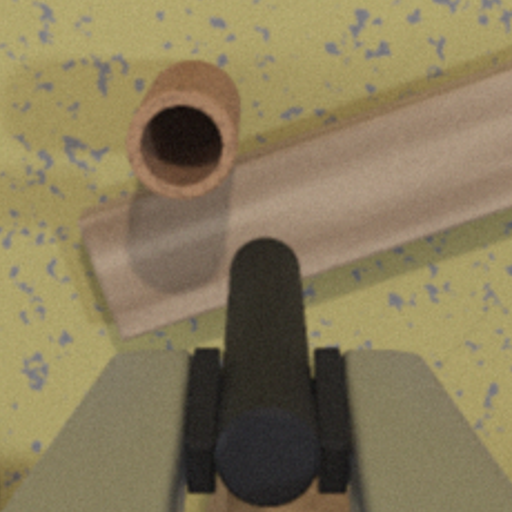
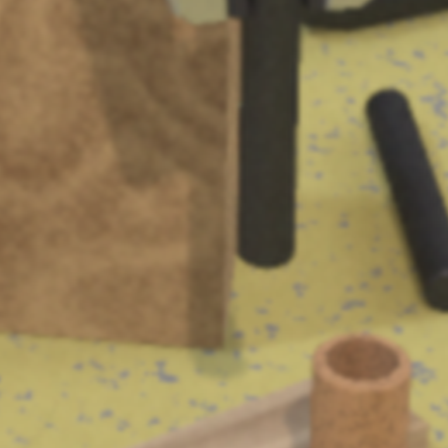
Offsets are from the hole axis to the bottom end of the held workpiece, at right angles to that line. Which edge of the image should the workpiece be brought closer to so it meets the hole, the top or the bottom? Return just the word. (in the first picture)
top

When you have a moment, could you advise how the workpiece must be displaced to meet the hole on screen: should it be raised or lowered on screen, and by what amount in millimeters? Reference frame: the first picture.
Raised, 11.8 mm

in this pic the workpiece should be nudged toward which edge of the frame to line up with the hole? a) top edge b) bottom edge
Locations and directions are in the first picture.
a

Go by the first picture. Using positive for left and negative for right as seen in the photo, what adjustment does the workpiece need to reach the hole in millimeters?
+9.1 mm

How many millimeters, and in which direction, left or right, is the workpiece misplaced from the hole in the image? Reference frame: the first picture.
9.1 mm, right

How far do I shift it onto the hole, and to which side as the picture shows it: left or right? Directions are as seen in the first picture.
9.1 mm to the left
